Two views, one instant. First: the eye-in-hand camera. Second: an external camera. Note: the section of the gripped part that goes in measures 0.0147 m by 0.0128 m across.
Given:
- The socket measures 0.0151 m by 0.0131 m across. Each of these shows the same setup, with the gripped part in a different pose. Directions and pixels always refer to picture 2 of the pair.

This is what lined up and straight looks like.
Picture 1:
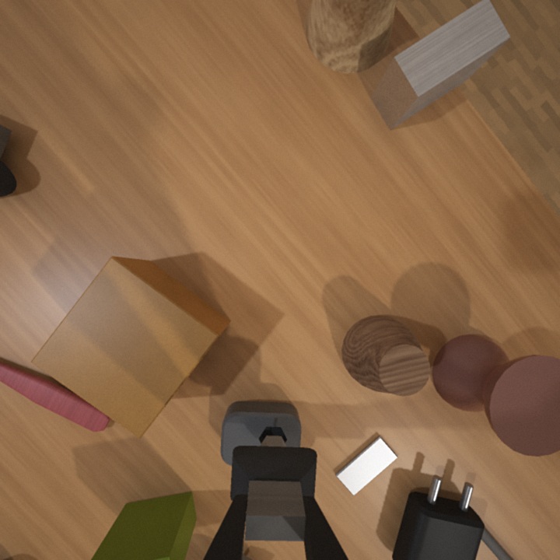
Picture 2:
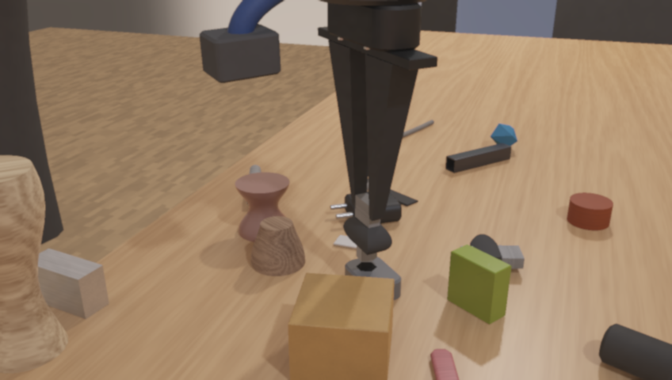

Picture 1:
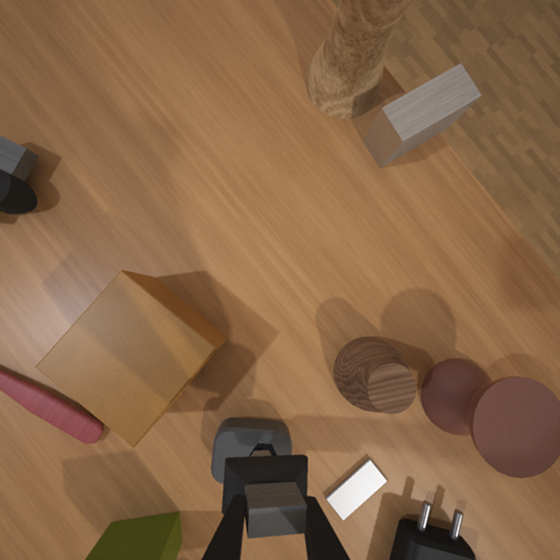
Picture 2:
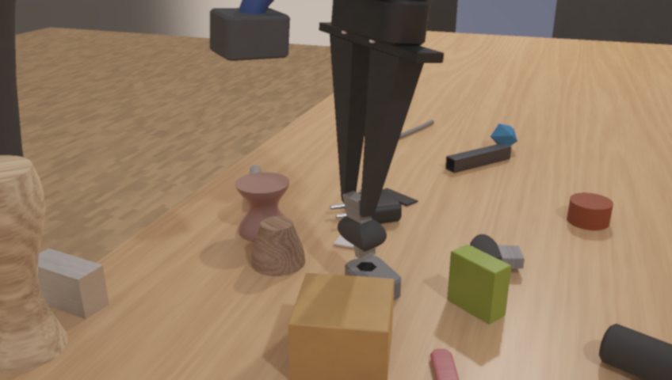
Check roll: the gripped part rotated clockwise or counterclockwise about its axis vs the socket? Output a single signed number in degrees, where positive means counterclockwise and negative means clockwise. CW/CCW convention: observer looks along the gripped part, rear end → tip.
+2

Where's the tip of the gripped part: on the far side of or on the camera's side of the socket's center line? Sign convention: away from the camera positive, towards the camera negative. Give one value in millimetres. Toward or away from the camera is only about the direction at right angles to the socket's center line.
-2

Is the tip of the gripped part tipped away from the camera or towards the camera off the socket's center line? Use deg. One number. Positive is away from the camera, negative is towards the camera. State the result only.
-3

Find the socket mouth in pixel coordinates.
(366, 266)

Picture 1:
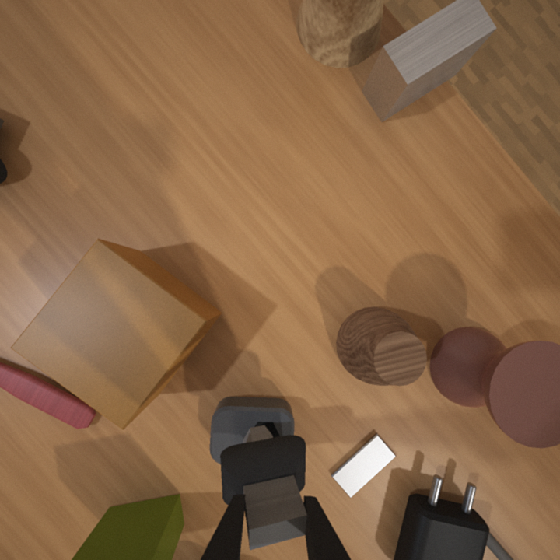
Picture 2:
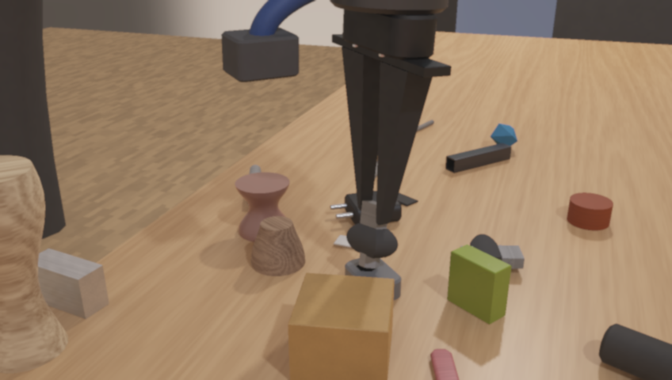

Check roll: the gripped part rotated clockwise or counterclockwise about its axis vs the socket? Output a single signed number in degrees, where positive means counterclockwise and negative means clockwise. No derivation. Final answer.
+5

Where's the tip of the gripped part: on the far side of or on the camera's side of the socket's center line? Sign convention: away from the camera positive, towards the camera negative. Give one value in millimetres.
-3

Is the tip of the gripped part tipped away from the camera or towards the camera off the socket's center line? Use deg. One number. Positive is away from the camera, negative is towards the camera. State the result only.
-17

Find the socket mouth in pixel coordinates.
(366, 266)
